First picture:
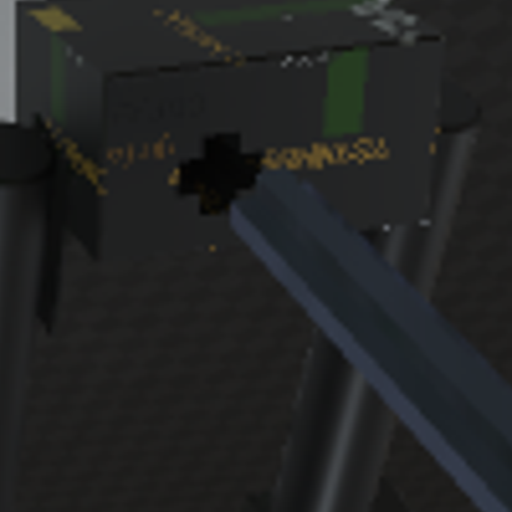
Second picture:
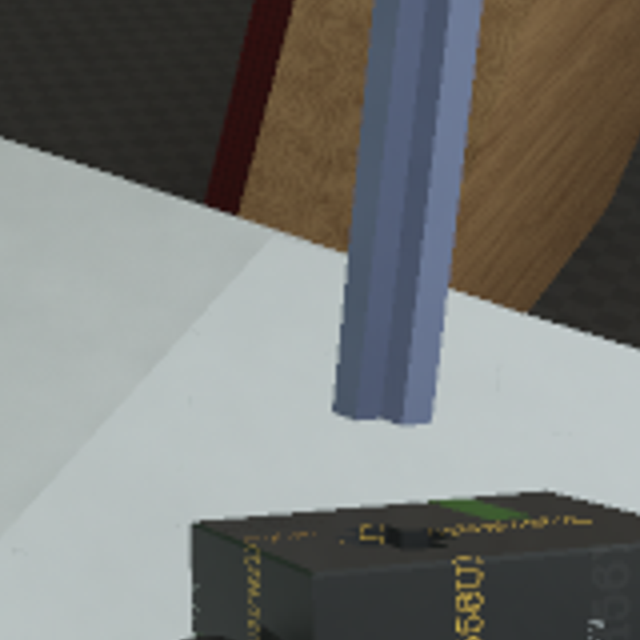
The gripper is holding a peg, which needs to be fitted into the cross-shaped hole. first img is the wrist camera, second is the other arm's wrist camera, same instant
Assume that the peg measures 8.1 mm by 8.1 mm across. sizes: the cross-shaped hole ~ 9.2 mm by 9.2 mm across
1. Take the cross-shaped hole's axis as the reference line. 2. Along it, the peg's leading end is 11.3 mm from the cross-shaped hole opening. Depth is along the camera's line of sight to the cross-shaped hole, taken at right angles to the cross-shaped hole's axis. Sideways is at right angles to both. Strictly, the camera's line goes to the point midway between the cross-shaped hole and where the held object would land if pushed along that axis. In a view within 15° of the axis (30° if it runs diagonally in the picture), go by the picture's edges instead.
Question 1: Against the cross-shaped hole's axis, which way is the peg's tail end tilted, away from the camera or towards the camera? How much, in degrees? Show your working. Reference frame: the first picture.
Tip at (270, 203)
30 mm back along its center line: (439, 385)
If it were straight, that would be at (436, 342)
The difference has a component of 36.4 px away from the camera
At about 9.52 px/mm, that's 36.4 / 9.52 = 3.8 mm
Its tail end leans asin(3.8 / 30) = 7° that way, so its tip points towards the camera
Answer: 7° away

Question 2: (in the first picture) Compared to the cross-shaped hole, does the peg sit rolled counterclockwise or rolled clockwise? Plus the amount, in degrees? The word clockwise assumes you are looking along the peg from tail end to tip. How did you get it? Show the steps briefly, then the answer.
Across its tip, its midline runs from (231, 214) to (308, 193)
Matched to the cross-shaped hole, that would run from (231, 209) to (308, 198)
So it's rolled about 8° counterclockwise
Answer: 8° counterclockwise

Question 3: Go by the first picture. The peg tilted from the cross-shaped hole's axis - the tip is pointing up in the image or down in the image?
up

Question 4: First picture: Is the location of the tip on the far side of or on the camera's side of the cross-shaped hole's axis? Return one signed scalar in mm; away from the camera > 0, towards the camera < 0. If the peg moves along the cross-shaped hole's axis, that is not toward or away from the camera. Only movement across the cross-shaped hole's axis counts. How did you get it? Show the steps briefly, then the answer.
The first picture: tip at (270, 203), cross-shaped hole at (220, 174)
The second picture: tip at (382, 412), cross-shaped hole at (395, 537)
Let g be the gap along the axis, d the offset away from the first picture's camera, and s the offset downward in the first picture
s ≈ -1.0 mm
In the first picture it looks 5.5 mm out along the axis: 0.56 g + 0.83 d = 5.5
In the second picture it looks 11.3 mm out along the axis: 0.97 g - 0.04 d - 0.22 s = 11.3
Solving: g = 11.4 mm, d = -1.1 mm
Answer: -1.1
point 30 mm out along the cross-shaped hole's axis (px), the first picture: (366, 298)
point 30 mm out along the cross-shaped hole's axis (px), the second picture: (389, 207)
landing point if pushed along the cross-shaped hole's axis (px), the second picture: (384, 534)
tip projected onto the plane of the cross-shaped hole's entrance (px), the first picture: (220, 162)
